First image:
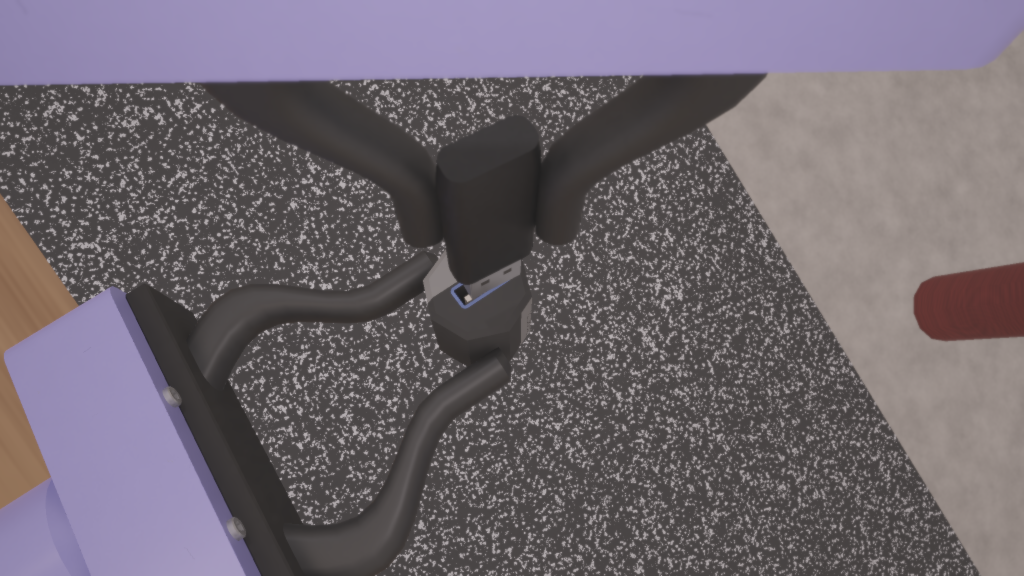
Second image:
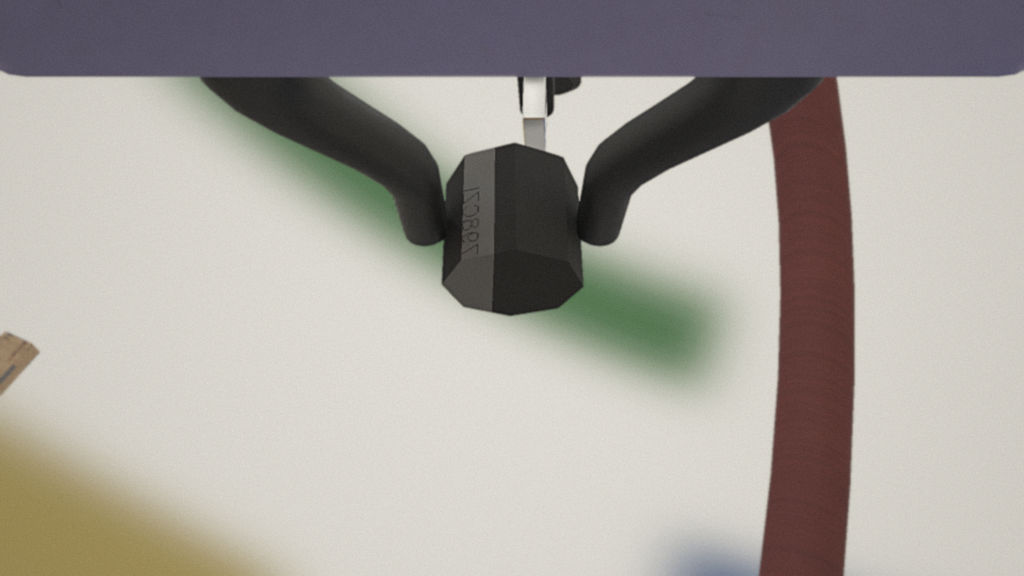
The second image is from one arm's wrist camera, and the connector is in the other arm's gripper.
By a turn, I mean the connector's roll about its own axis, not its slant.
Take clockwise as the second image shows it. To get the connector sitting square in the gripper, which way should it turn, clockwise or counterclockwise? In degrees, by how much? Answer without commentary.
27.6° counterclockwise
